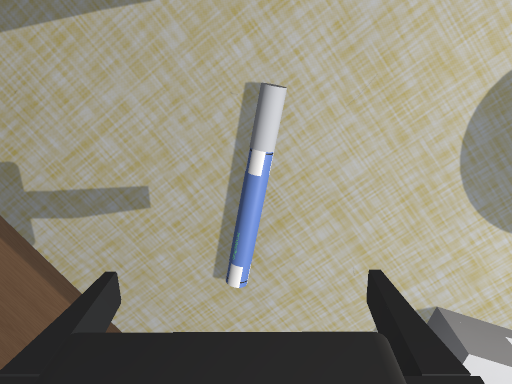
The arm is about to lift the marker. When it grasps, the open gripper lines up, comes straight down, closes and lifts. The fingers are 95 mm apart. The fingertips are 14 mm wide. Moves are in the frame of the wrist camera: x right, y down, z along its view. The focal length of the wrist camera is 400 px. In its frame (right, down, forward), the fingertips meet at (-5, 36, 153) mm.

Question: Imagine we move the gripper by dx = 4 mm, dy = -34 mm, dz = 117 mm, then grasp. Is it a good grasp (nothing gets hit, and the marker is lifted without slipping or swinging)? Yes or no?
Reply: Yes

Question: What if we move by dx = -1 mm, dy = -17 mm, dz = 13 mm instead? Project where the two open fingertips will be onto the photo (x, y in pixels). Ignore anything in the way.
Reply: (127, 239) and (356, 236)

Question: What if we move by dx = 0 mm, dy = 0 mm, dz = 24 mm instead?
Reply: (138, 273) and (351, 271)
